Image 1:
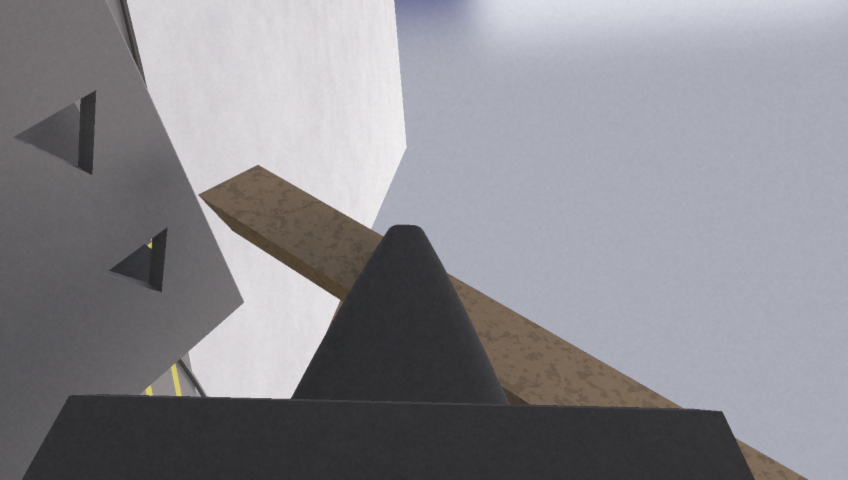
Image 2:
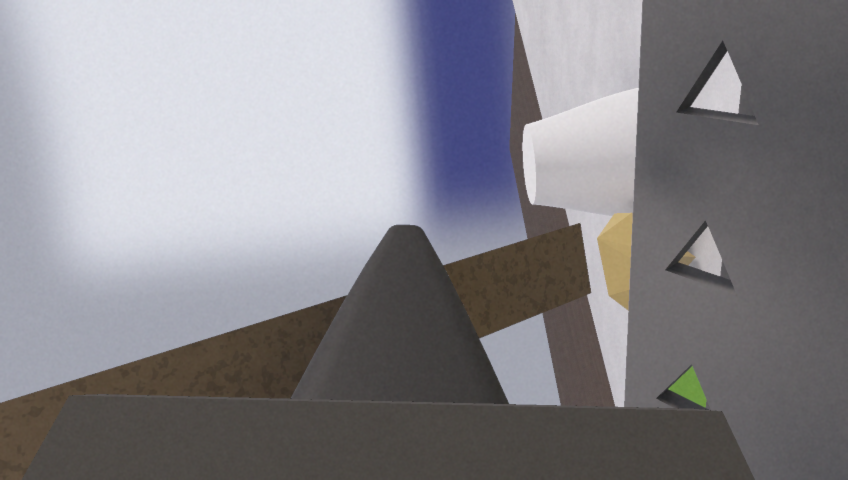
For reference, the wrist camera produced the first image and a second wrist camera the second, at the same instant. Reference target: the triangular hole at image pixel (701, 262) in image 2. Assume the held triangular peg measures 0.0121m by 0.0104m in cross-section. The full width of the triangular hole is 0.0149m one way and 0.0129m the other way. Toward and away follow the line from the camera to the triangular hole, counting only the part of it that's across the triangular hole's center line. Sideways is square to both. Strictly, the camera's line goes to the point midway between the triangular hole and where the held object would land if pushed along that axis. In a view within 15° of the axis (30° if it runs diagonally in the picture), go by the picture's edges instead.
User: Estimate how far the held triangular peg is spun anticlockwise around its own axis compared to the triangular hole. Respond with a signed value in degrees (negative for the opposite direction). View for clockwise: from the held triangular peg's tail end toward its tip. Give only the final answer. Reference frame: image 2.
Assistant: -13
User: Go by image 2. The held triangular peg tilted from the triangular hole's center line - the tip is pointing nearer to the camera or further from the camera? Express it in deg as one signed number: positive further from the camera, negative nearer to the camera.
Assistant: 4
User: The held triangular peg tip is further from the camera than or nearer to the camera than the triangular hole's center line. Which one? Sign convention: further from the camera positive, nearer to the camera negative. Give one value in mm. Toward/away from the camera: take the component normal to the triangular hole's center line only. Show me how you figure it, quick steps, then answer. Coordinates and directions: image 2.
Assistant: Image 2: tip at (570, 257), triangular hole at (701, 262)
Image 1: tip at (230, 197), triangular hole at (68, 134)
Let g be the gap along the axis, d the offset away from image 2's camera, and s the offset downward in image 2
s ≈ -11.9 mm
In image 2 it looks 16.8 mm out along the axis: 0.63 g + 0.78 d + 0.06 s = 16.8
In image 1 it looks -4.3 mm across the axis (down is positive): -0.97 d + 0.26 s = -4.3
Solving: g = 26.3 mm, d = 1.2 mm
Answer: 1.2
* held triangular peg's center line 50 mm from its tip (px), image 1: (496, 360)
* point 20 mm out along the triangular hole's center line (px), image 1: (140, 176)
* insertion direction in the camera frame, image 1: [-0.79, -0.39, 0.48]
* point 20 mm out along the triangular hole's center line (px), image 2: (635, 302)
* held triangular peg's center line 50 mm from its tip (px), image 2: (305, 350)
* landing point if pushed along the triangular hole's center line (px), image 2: (661, 211)
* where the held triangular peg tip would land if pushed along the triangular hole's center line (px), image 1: (134, 144)
